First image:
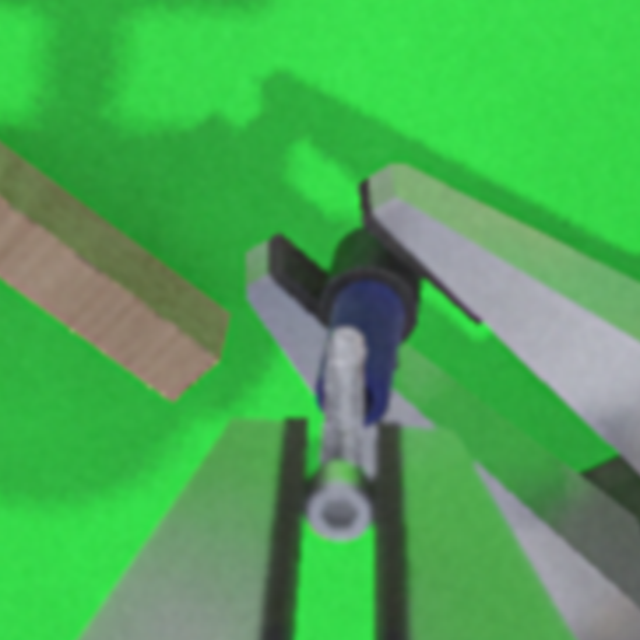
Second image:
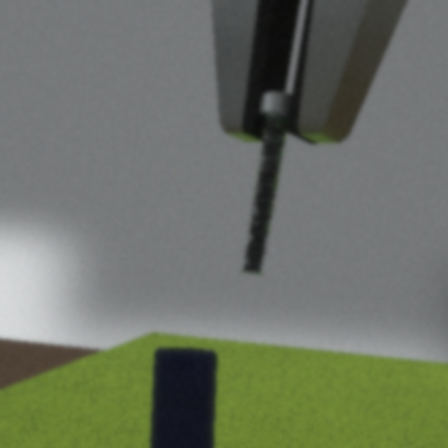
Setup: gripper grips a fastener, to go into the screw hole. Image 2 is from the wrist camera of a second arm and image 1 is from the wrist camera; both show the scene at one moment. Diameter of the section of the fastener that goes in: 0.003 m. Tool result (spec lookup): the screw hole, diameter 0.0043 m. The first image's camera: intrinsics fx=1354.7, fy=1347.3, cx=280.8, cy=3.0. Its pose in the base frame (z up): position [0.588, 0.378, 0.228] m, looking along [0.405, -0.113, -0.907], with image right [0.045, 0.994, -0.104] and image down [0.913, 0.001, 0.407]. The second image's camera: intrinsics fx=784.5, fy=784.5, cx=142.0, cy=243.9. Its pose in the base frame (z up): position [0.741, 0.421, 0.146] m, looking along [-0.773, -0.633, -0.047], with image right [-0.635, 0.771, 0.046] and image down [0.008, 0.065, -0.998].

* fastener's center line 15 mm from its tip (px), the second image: (272, 153)
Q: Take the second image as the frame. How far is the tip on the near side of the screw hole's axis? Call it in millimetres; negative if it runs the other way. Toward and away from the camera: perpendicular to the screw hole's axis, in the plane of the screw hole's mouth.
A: -9.5
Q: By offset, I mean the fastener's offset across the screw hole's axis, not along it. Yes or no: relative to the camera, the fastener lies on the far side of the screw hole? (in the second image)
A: Yes
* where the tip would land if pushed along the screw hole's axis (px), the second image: (249, 346)
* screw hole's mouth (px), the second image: (185, 349)
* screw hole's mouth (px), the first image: (351, 400)
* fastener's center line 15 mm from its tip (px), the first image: (341, 451)
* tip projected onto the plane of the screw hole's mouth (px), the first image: (357, 287)
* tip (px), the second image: (251, 274)
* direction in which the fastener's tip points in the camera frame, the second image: [-0.17, 0.98, -0.04]
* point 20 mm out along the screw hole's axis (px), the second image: (193, 168)
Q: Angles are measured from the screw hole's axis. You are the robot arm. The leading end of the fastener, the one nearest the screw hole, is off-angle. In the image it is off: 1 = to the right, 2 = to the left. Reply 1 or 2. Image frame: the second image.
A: 2
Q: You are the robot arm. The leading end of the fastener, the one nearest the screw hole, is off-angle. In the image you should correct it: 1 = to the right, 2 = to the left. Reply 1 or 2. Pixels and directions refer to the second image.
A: 1
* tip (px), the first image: (345, 343)
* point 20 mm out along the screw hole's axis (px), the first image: (320, 556)
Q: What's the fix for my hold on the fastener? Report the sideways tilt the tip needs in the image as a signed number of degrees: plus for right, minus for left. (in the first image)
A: 5°
